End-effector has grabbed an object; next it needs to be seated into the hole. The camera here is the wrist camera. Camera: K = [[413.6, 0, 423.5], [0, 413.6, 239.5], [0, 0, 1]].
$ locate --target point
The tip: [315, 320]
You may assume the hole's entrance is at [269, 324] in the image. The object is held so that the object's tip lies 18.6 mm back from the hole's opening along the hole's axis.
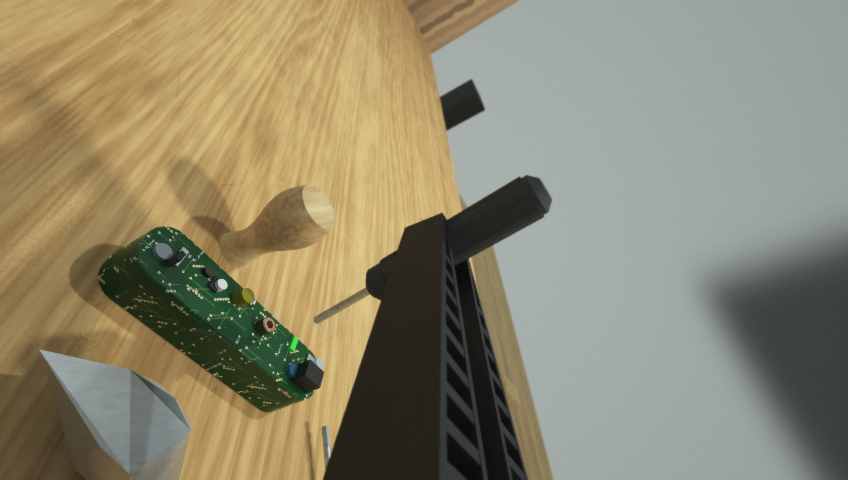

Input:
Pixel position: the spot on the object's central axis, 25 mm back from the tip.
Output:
[360, 295]

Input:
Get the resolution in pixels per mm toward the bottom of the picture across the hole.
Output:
2.3

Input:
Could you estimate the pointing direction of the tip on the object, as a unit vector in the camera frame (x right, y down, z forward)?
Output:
[-0.80, 0.48, 0.36]

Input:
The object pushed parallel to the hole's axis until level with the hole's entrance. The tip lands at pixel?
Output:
[282, 335]

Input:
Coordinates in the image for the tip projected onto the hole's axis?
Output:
[303, 309]

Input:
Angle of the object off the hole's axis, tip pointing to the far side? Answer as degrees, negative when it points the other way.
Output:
4

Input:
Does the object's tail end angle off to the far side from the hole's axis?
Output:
no

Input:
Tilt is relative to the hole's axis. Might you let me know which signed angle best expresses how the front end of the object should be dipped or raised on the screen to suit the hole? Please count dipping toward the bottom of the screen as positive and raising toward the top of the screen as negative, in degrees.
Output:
-6°

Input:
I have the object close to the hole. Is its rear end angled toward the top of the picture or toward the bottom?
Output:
Top

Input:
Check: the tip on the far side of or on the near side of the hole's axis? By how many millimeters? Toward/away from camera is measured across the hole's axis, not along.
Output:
5 mm to the far side

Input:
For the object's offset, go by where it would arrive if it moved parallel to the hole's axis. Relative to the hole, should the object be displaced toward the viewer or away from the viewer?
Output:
Toward the viewer

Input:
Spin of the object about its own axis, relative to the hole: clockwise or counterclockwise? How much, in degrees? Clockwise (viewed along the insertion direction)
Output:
Can't tell exactly from this view: somewhere between 8 deg clockwise and 34 deg counterclockwise. A closer look or another angle would help.
